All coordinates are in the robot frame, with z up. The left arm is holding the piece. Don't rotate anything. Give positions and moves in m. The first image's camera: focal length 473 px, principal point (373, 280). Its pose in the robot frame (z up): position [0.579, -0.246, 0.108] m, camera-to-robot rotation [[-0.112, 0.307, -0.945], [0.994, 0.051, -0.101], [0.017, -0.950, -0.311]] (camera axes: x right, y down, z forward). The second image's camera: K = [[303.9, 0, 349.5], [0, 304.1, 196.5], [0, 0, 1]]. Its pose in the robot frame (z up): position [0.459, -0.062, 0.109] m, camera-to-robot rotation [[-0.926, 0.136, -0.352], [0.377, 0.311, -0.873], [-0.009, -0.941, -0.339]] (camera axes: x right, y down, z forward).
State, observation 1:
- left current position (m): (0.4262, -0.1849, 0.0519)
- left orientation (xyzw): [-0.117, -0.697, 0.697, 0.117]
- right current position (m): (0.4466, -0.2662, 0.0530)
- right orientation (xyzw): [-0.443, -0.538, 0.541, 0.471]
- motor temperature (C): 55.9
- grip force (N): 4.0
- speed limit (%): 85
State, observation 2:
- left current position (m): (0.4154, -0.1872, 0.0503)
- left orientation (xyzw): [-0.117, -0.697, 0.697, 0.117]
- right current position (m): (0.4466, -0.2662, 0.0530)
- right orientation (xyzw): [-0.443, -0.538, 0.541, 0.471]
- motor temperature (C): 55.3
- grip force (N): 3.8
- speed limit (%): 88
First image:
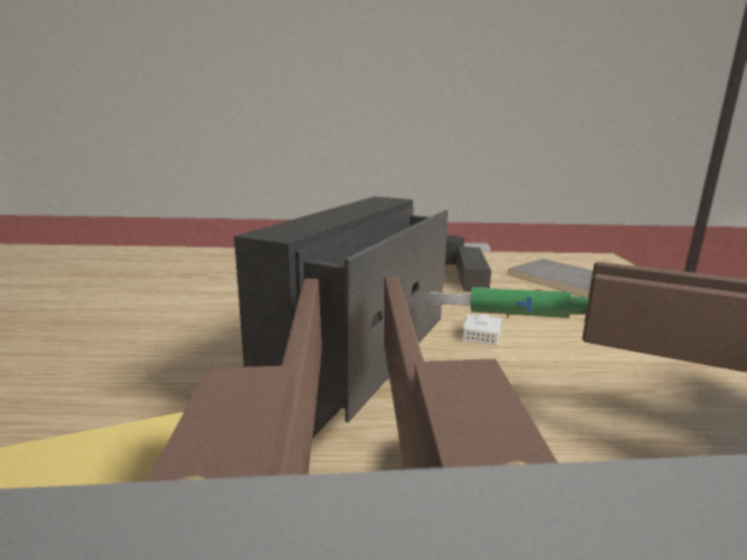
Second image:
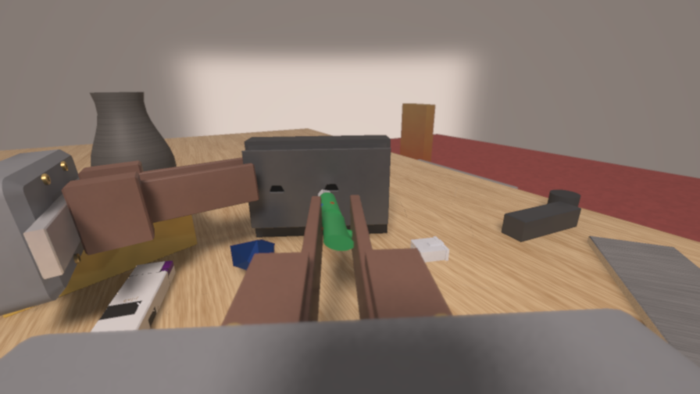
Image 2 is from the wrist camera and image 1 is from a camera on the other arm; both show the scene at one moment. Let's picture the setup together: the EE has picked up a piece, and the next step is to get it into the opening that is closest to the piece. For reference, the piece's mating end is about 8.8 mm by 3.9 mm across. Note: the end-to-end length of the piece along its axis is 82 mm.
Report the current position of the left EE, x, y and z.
(0.4154, -0.1872, 0.0503)

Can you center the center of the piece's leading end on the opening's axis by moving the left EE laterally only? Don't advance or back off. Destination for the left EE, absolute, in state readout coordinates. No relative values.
(0.4116, -0.1859, 0.0516)

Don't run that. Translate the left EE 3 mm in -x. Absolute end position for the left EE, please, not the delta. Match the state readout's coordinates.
(0.4124, -0.1872, 0.0503)
